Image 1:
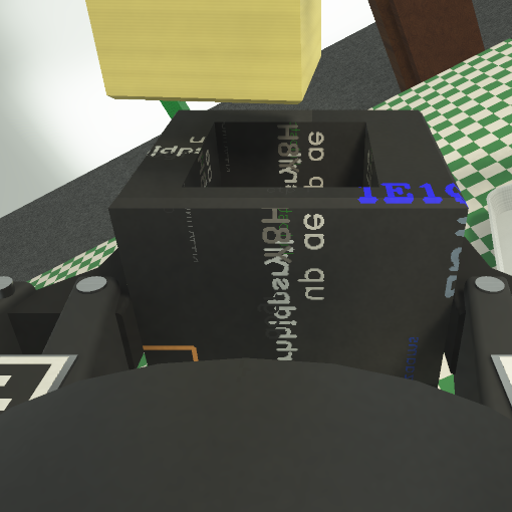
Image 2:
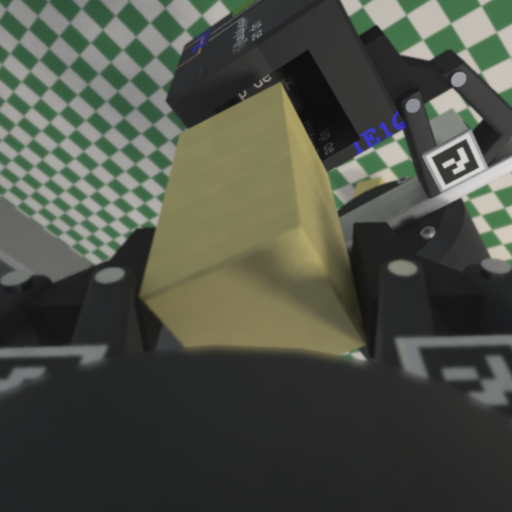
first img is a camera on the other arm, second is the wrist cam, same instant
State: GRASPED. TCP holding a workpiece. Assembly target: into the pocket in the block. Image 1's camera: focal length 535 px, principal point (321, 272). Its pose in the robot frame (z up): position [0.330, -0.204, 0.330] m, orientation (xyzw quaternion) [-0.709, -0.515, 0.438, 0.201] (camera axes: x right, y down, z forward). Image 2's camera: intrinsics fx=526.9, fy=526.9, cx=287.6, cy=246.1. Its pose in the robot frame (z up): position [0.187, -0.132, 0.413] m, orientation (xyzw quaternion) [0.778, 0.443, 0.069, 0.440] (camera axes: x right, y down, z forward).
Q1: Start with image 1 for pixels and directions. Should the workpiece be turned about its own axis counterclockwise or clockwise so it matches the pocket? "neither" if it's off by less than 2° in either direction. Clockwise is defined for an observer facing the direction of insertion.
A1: Counterclockwise
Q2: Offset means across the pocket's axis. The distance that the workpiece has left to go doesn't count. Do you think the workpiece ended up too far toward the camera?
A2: No
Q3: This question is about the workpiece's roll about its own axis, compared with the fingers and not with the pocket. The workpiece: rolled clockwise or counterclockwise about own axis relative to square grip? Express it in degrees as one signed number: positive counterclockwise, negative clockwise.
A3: +25
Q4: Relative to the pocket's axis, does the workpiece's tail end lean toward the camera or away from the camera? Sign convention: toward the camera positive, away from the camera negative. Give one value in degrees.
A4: 0
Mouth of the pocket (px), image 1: (285, 150)
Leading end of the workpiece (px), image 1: (227, 77)
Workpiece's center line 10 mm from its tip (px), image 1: (221, 11)
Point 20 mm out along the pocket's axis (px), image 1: (281, 26)
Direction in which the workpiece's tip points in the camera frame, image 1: [0.00, 0.83, 0.56]
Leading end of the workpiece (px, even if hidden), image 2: (256, 153)
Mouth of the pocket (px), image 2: (289, 124)
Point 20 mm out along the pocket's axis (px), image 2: (294, 157)
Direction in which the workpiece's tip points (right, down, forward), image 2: [-0.06, -0.59, 0.80]
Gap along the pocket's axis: 1.2 cm
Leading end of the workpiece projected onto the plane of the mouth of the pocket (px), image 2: (255, 134)
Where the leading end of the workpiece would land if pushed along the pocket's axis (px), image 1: (233, 144)
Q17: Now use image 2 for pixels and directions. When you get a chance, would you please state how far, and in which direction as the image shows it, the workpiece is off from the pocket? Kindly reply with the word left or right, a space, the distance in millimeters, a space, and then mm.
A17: left 10 mm
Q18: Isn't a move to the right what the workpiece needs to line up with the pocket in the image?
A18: Yes
